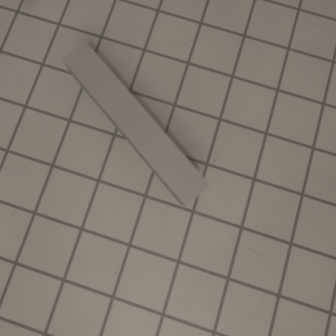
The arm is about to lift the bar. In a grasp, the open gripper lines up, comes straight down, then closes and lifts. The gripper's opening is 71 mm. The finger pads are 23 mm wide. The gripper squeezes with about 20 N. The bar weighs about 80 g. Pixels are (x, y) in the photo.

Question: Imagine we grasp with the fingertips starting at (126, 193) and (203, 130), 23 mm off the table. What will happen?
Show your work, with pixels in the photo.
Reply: Way in: clear.
The fingers overlap it by 7 mm from their tips.
Width at the pads: 21 mm
Once gripped, the pads press on it head-on.
Weight: about 80 g
Center of mass: (134, 125), 36 mm horizontally from the middle of where it's gripped
The pads can hold that.
Answer: It's held firmly, and lifts cleanly.
